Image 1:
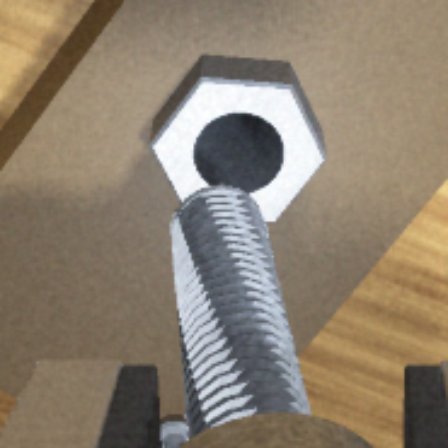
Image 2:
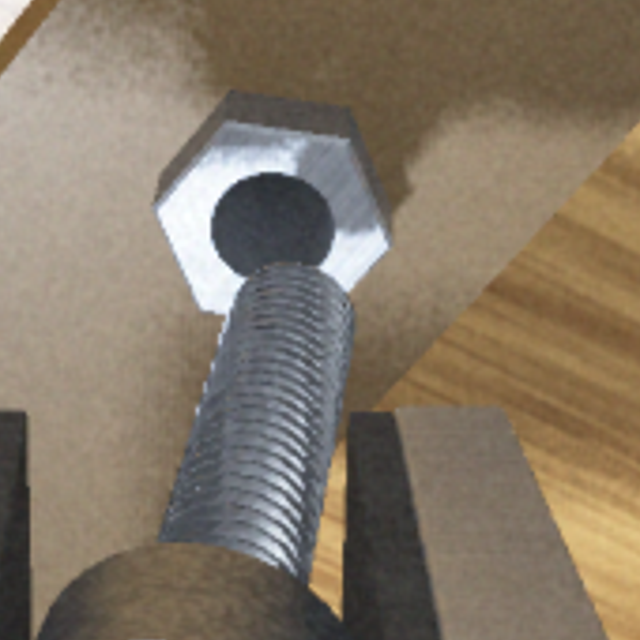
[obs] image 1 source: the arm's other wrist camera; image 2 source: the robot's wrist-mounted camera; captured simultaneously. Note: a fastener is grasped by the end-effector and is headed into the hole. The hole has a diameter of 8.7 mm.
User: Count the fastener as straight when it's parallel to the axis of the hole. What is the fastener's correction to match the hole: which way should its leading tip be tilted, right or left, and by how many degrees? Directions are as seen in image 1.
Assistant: Right, 5 degrees

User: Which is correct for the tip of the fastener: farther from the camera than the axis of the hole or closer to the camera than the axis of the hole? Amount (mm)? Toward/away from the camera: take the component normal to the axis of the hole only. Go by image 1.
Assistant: 0 mm

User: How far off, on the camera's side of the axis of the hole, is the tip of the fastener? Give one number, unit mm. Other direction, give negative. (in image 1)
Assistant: 0

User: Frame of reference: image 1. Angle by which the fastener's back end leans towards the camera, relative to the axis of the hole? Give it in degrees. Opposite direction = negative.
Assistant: 0

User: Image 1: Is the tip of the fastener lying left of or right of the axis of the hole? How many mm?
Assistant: 2 mm left

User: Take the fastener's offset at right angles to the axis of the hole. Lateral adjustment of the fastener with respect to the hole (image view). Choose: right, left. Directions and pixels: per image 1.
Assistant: Right
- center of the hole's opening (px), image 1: (239, 153)
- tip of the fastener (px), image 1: (217, 224)
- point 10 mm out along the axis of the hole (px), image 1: (239, 204)
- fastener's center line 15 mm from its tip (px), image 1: (233, 325)
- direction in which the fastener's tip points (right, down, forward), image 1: [-0.17, -0.30, 0.94]
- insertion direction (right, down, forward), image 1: [-0.08, -0.30, 0.95]
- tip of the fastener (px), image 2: (293, 316)
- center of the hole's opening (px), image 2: (272, 229)
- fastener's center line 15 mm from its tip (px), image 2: (261, 446)
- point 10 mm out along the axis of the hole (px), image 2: (266, 296)
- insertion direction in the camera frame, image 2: [0.08, -0.28, 0.96]
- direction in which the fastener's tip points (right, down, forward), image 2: [0.17, -0.28, 0.94]
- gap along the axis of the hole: 13 mm
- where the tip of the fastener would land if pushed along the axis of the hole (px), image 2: (298, 226)
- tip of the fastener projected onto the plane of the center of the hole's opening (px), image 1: (219, 157)
